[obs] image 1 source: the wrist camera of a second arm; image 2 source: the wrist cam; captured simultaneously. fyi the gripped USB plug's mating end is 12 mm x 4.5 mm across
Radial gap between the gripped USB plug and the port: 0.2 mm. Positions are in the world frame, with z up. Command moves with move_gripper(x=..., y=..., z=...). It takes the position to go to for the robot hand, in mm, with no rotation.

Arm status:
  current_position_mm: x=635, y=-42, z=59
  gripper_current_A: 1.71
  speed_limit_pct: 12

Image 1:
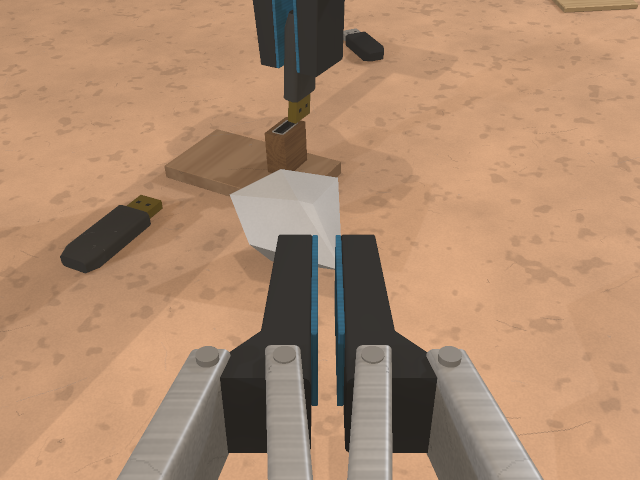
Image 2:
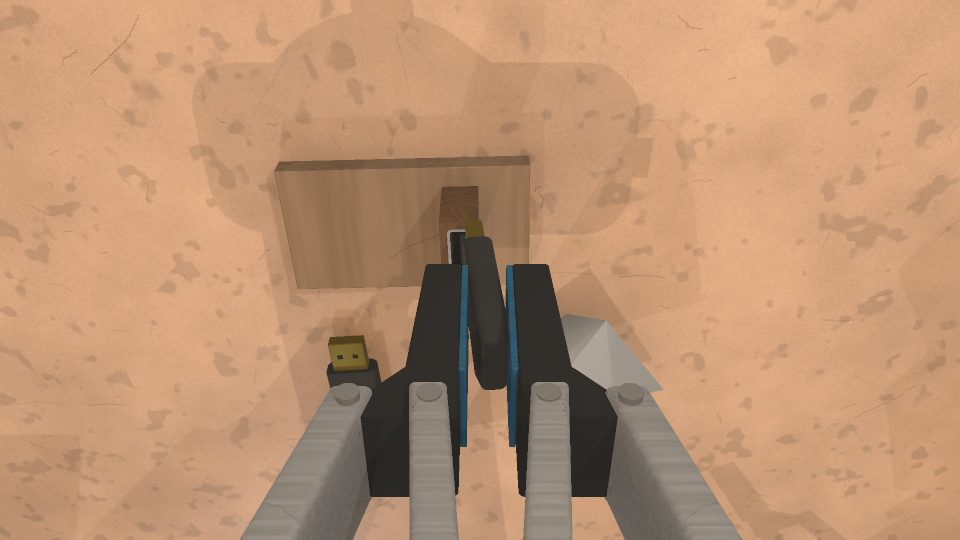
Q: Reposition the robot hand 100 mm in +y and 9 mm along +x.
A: move_gripper(x=644, y=58, z=59)
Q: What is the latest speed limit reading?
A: 12%
